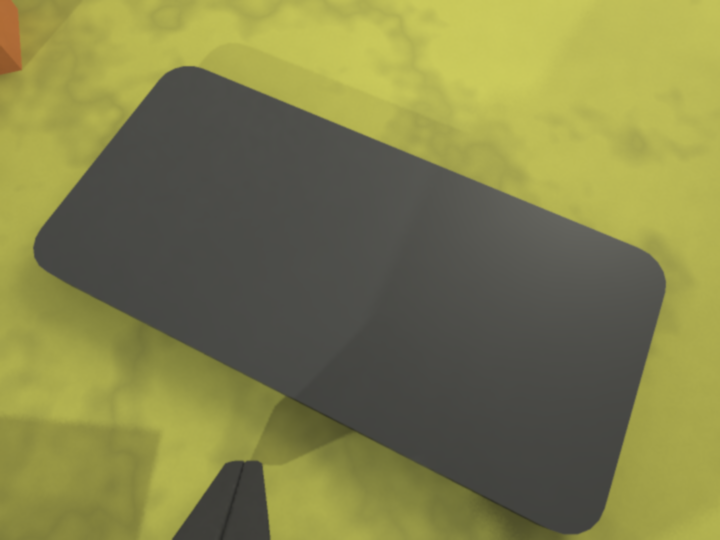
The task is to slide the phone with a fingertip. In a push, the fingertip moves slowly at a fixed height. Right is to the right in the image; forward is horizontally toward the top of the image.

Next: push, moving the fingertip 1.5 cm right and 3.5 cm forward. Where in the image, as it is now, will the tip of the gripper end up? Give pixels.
(318, 318)

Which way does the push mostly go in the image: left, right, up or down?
up

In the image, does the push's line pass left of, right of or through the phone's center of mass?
Through it

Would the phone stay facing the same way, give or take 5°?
Yes.

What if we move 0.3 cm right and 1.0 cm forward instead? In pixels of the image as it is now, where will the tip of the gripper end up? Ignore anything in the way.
(263, 422)
